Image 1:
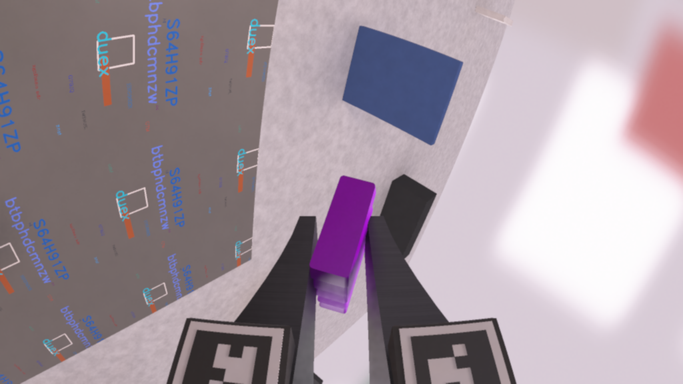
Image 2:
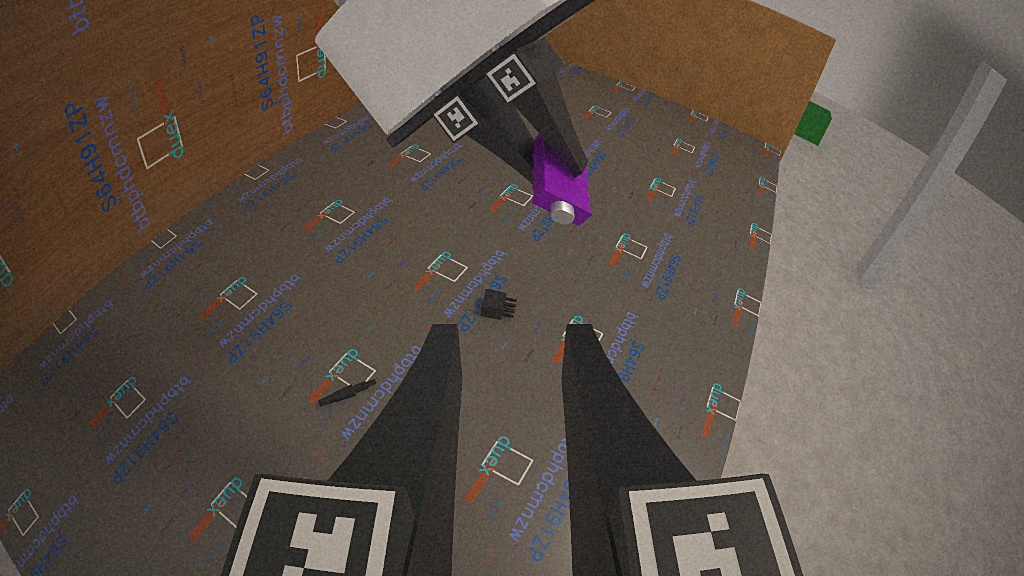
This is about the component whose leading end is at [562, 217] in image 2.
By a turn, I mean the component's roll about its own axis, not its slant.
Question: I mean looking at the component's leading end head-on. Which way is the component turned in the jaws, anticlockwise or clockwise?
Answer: anticlockwise
